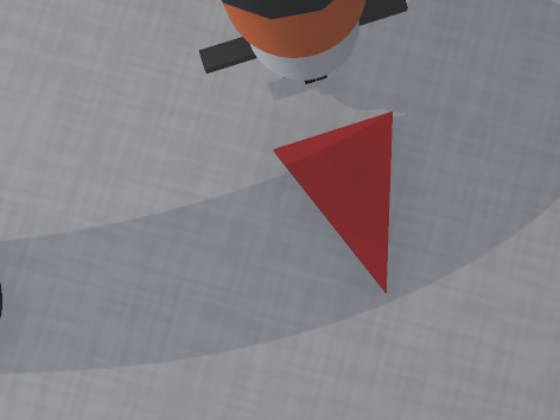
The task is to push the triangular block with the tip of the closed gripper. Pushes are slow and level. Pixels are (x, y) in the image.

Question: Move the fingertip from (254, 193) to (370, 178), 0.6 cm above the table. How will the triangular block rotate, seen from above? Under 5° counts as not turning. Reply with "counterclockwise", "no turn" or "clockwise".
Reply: clockwise
